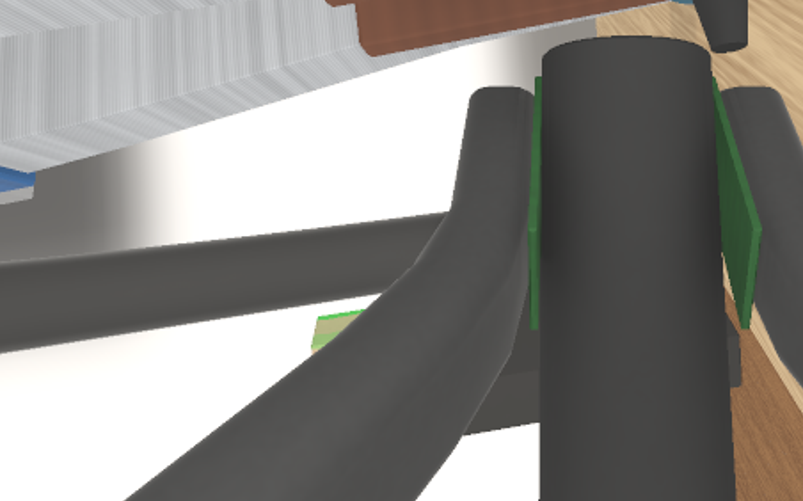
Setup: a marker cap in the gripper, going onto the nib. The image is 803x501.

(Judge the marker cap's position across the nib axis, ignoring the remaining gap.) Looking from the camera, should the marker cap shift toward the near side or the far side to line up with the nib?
Far side

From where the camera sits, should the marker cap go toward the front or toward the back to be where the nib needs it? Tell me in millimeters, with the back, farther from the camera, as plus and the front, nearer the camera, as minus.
+6.4 mm

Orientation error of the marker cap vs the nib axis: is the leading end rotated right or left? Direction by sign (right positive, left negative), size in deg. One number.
6

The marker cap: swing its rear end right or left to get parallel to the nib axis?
Right

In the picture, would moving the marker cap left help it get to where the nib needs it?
No

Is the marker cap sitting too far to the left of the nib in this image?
Yes

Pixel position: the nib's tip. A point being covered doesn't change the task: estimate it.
(729, 47)

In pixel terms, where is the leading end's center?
(625, 56)

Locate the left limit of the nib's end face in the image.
(711, 50)

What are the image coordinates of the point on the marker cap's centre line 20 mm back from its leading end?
(631, 273)

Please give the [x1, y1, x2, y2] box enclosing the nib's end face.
[711, 42, 747, 53]

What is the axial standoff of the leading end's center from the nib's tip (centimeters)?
0.10 cm

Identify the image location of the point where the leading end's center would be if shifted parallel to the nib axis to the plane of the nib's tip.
(624, 46)

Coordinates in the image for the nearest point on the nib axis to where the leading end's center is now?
(731, 57)

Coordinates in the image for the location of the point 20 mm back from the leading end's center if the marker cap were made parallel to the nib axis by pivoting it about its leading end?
(655, 272)
